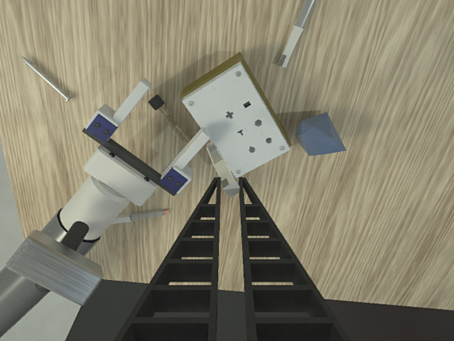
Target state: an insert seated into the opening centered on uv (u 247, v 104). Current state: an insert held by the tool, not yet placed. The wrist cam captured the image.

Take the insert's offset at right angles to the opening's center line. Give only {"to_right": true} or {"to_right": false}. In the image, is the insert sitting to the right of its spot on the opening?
{"to_right": false}

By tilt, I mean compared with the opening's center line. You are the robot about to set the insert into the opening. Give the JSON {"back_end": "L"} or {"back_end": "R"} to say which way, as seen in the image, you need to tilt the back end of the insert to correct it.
{"back_end": "L"}

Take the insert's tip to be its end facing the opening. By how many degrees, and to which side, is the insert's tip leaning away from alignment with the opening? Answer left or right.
11 degrees, left

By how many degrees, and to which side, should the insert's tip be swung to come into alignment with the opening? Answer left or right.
11 degrees, right

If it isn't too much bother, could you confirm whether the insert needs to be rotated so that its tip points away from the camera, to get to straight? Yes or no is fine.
No

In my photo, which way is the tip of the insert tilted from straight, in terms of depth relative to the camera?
Away from the camera

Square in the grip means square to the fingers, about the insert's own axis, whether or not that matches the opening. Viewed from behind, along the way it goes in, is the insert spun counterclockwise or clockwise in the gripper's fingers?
counterclockwise

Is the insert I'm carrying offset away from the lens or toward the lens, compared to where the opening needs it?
It's offset away from the lens.
